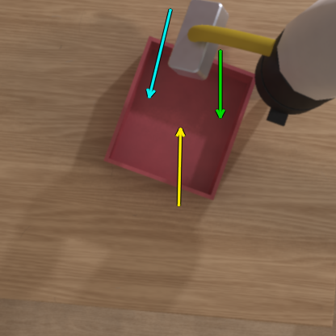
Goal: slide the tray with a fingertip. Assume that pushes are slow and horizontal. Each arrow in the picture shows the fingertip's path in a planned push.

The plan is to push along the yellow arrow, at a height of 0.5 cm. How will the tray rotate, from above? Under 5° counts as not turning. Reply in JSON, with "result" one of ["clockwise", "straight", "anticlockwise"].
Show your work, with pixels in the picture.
The push goes from (178, 205) to (180, 129).
In the picture, it goes mostly up.
The center of mass is at (180, 120).
The push's line passes through the center of mass.
Pushing up, through the center of mass, slides it with almost no turn.
Answer: {"result": "straight"}
